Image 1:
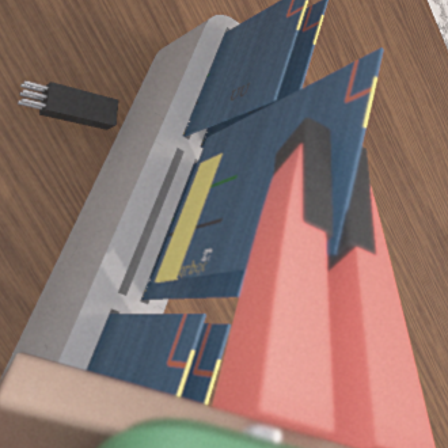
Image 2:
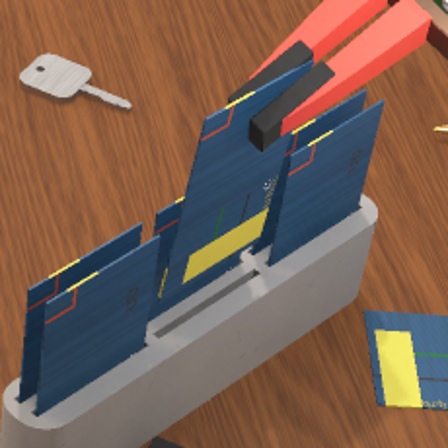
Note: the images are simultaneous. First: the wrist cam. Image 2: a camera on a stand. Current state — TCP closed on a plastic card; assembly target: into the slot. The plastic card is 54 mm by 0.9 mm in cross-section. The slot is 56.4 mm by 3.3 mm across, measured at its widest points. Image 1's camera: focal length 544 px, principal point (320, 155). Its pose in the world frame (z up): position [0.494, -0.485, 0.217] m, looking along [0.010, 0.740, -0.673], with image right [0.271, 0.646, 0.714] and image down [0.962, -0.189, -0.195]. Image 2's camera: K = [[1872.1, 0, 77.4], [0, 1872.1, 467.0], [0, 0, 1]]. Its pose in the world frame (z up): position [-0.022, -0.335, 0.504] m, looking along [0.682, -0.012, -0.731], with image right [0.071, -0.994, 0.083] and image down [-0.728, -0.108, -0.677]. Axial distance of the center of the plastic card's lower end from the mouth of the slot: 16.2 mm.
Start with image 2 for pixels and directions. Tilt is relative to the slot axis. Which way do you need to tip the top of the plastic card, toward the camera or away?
away
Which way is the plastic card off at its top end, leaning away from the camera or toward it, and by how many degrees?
Toward the camera, 3°
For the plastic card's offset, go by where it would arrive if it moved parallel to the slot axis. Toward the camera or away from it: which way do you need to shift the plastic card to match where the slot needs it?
Away
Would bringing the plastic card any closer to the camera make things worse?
Yes
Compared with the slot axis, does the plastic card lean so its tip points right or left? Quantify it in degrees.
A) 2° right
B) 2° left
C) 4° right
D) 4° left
D
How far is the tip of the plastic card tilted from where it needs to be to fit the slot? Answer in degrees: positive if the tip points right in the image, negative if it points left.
-4°
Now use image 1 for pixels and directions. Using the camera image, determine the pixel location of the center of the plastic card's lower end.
(181, 205)
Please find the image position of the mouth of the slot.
(153, 216)
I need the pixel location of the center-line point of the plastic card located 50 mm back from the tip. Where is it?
(268, 174)
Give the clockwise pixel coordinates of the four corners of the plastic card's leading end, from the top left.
(205, 141), (207, 142), (154, 278), (152, 277)
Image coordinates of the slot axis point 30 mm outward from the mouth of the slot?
(201, 205)
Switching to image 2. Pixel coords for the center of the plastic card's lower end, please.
(208, 272)
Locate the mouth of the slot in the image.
(207, 302)
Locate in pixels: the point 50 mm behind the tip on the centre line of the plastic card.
(237, 169)
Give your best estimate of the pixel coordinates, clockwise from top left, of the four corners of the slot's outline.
(152, 334), (254, 268), (260, 273), (158, 338)
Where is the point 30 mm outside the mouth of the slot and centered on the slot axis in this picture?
(218, 241)
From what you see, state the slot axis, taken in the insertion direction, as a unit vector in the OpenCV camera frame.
[-0.08, 0.68, 0.73]
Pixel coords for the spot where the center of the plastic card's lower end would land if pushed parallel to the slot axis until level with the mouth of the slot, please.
(202, 305)
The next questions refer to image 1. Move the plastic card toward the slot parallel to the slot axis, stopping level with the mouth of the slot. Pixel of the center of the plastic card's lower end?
(157, 211)
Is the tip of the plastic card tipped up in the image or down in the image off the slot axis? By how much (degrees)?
down, 3°
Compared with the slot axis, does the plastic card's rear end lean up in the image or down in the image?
up
